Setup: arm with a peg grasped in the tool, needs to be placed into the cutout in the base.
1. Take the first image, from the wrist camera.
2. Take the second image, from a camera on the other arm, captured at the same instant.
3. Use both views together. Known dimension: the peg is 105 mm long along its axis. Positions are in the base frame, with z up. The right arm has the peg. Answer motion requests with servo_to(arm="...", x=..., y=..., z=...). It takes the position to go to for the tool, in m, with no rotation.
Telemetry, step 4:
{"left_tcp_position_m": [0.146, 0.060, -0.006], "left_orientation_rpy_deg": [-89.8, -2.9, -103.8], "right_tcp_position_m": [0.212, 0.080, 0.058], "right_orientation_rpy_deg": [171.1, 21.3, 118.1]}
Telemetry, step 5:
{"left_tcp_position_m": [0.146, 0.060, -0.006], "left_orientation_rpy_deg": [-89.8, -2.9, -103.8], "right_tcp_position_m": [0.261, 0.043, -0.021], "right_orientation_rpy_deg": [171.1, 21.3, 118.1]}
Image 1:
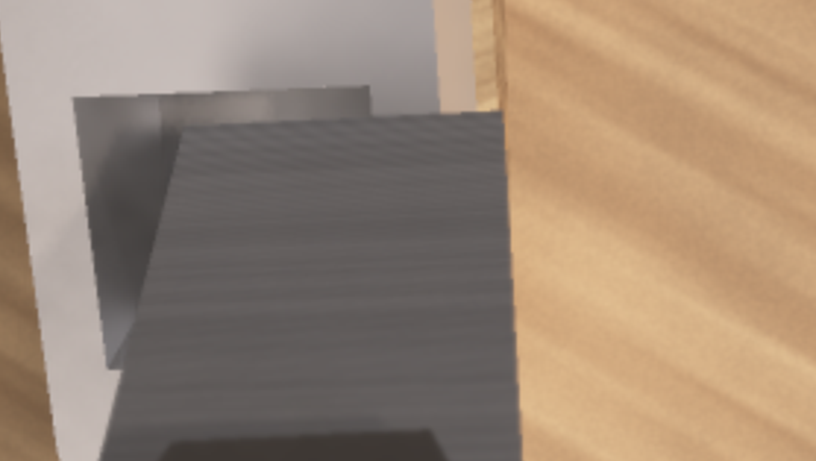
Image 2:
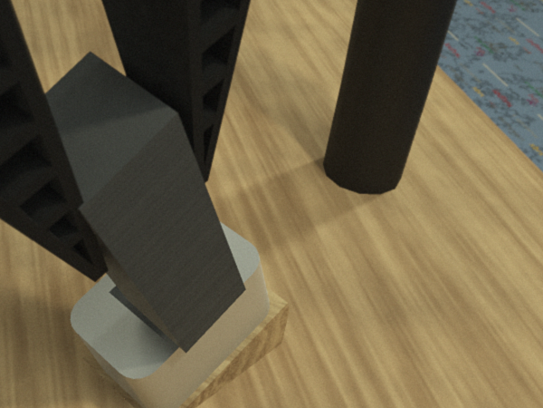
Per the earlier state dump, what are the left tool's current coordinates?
[0.146, 0.060, -0.006]
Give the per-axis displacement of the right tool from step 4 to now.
[0.049, -0.037, -0.079]
